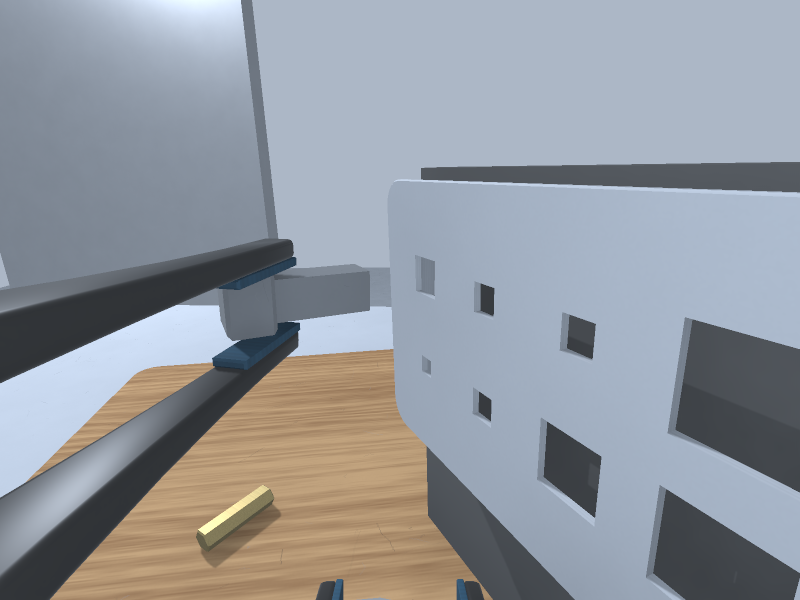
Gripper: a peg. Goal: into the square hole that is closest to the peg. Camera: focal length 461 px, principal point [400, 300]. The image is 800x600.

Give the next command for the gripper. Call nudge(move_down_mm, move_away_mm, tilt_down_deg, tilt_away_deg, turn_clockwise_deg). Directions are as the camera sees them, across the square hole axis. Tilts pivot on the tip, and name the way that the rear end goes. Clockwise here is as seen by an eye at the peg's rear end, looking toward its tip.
nudge(0.0, 0.0, 2, 1, 0)

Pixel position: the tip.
[362, 286]

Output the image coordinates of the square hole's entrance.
[424, 276]

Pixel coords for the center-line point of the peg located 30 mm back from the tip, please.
[246, 299]

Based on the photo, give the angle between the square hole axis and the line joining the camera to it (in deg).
62°

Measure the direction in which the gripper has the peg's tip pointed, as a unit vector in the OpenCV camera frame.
[0.89, -0.12, 0.43]

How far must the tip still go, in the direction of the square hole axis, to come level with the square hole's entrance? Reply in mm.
19.3 mm

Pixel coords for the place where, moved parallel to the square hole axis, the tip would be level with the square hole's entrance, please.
[424, 276]

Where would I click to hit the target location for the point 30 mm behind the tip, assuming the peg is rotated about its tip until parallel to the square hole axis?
[247, 304]
